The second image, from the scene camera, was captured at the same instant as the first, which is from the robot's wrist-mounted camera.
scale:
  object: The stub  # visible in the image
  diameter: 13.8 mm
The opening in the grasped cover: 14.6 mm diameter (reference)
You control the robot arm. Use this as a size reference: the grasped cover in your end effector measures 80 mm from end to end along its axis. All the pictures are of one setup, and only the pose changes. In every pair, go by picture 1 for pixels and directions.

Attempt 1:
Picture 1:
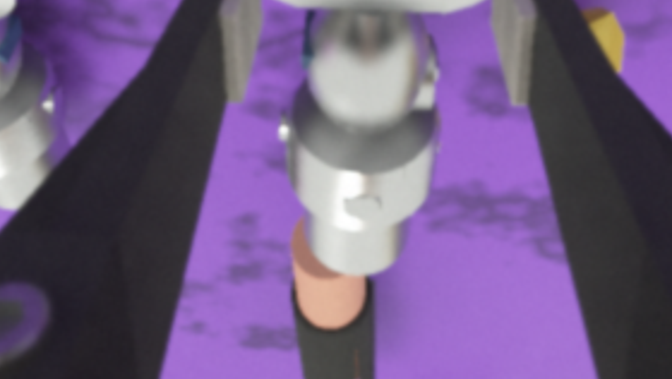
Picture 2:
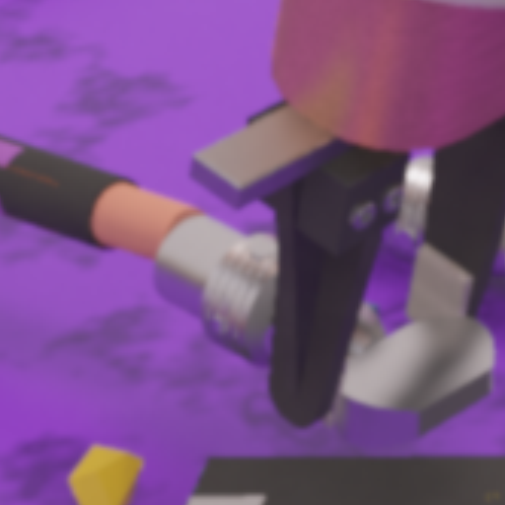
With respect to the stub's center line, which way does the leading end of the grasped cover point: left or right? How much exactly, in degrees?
3° left

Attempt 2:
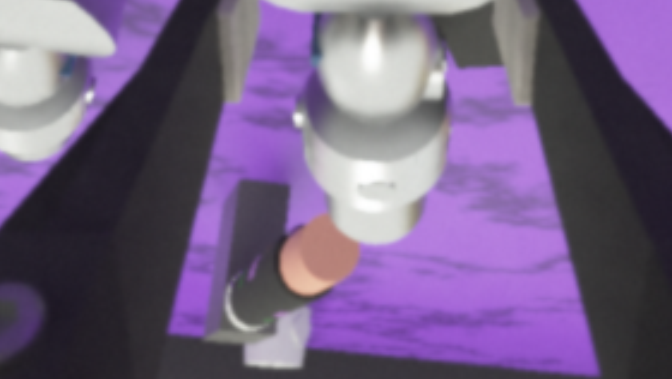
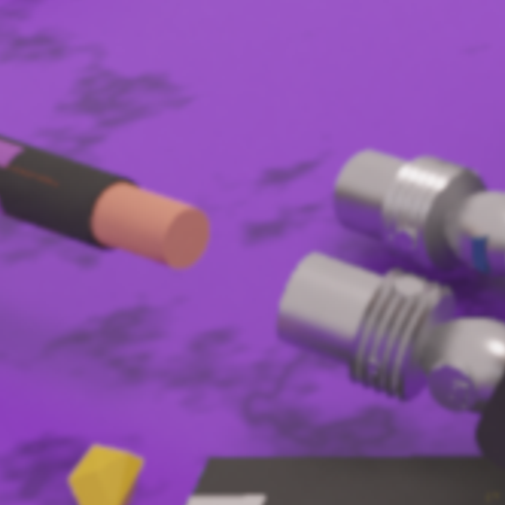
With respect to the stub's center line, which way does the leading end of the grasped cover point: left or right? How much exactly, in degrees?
16° right

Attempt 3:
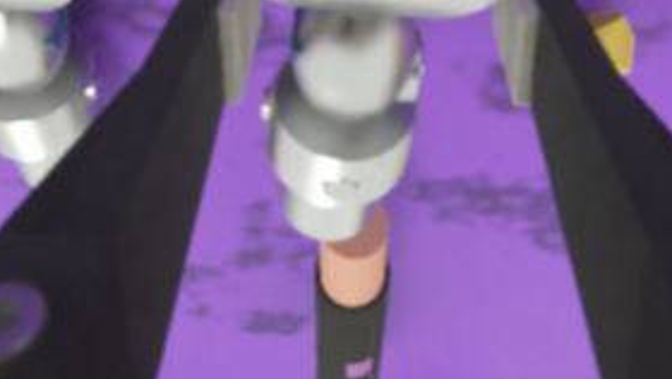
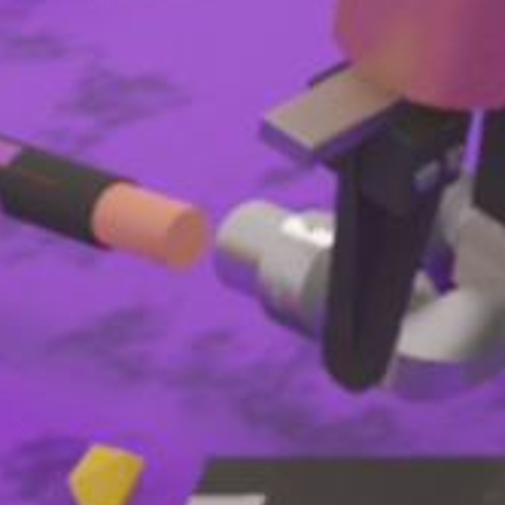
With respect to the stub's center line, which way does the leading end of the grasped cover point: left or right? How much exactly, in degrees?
5° left

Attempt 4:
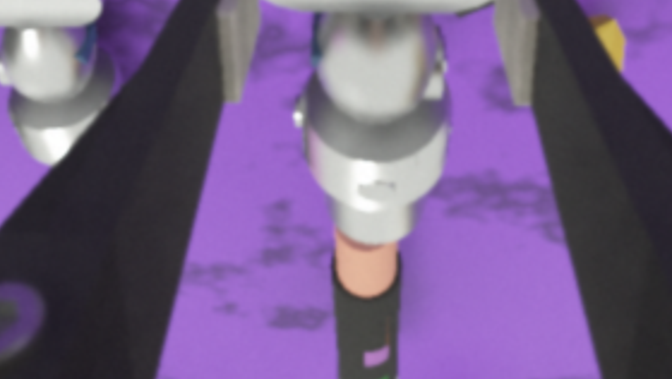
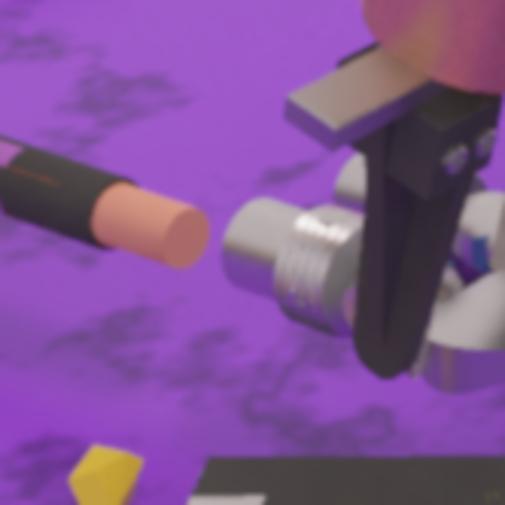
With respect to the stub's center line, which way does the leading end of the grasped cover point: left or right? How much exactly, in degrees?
0°

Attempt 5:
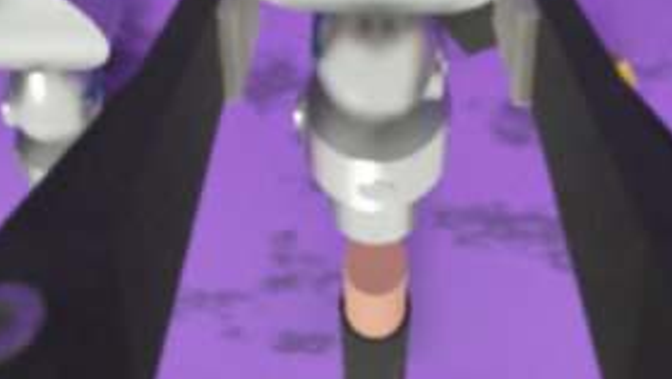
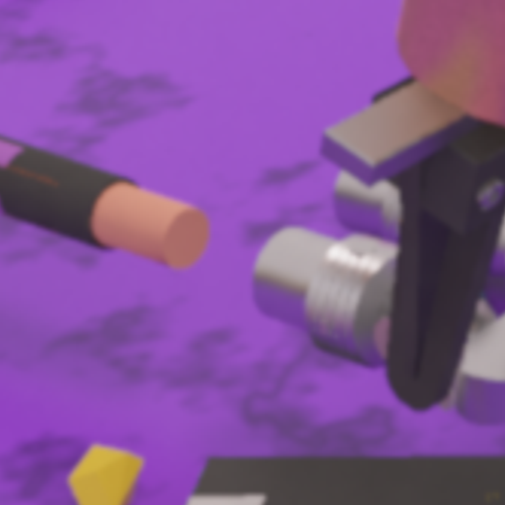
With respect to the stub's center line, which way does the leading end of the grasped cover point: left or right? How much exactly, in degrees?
0°
